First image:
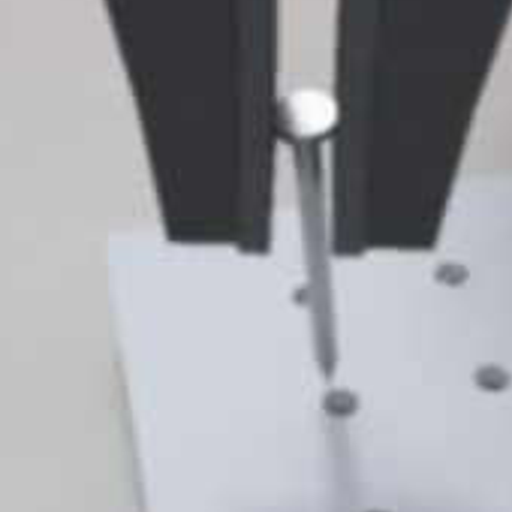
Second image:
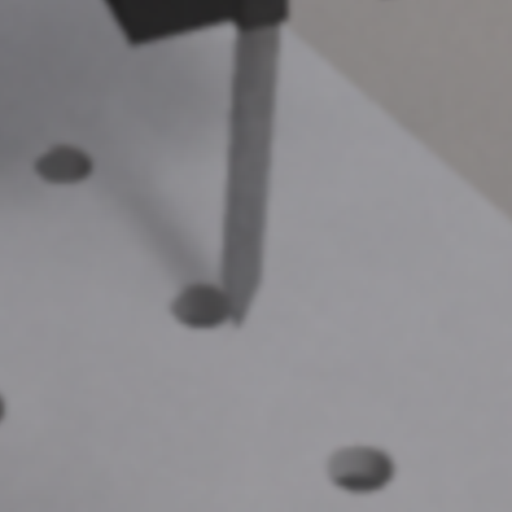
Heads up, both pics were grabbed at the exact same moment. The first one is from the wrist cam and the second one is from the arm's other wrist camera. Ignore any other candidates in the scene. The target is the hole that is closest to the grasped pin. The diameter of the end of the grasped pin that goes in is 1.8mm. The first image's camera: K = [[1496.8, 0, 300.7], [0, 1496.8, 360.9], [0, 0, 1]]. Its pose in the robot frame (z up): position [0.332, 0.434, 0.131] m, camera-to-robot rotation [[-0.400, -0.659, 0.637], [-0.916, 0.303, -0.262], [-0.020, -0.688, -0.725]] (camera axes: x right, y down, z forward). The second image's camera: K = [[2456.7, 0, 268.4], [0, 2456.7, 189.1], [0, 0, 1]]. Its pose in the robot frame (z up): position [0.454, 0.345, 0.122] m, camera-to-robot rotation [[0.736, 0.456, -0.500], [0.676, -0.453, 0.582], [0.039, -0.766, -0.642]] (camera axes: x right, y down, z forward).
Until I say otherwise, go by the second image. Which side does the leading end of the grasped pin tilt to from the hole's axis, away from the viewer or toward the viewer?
Toward
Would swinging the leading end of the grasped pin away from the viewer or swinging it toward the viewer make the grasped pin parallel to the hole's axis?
Away
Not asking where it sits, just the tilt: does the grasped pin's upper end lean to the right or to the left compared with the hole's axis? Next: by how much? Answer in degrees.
Right, 1.2 deg
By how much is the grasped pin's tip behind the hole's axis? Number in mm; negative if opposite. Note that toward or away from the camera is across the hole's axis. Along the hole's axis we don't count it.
-1
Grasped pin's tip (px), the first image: (328, 381)
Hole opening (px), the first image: (341, 402)
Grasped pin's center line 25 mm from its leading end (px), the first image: (305, 129)
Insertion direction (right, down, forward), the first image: [0.02, 0.69, 0.73]
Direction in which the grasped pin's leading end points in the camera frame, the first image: [0.07, 0.64, 0.77]
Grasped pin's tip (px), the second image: (238, 325)
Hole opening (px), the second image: (201, 305)
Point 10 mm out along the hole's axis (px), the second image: (207, 129)
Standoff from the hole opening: 0 mm
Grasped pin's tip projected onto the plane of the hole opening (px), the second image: (237, 328)
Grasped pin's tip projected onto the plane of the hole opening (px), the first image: (328, 383)
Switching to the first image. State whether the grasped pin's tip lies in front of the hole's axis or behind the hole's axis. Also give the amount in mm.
Behind, 2 mm
